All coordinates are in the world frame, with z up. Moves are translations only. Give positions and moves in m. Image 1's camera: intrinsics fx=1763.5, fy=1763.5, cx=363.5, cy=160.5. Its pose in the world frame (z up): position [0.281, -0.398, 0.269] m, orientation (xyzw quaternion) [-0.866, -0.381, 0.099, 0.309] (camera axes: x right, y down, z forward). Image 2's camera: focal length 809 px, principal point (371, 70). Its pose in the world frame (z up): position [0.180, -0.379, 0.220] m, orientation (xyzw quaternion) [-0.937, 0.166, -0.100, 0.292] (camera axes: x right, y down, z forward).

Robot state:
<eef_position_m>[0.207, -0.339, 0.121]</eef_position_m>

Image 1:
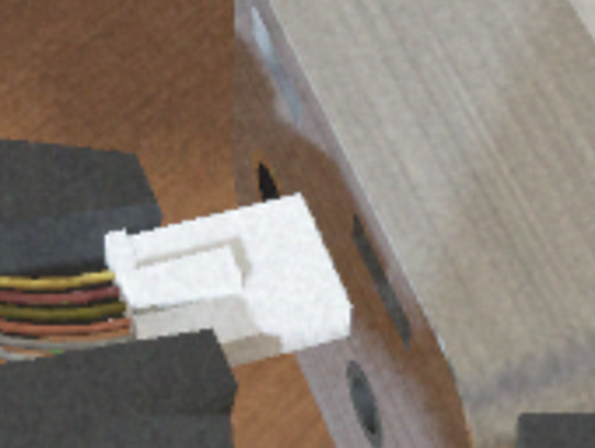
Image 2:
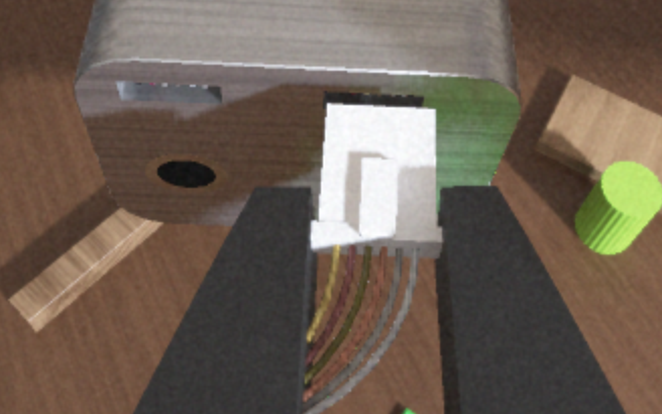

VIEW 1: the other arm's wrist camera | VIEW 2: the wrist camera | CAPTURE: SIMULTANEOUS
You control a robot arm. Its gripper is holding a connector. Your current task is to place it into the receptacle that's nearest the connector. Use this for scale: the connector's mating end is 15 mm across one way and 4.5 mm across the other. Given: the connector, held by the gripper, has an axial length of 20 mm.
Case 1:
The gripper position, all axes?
[0.207, -0.339, 0.121]
